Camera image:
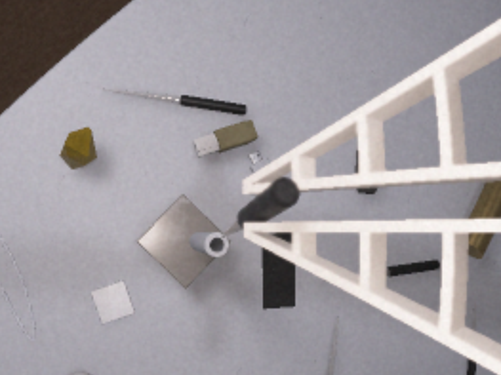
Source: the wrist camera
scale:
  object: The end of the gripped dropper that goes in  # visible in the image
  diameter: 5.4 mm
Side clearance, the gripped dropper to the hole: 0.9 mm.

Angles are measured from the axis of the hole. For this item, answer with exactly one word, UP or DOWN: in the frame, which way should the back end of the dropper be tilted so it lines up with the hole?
DOWN
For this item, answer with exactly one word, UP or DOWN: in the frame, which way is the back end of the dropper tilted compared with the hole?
UP
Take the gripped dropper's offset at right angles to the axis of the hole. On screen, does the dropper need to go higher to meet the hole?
No
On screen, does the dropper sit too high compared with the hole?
Yes
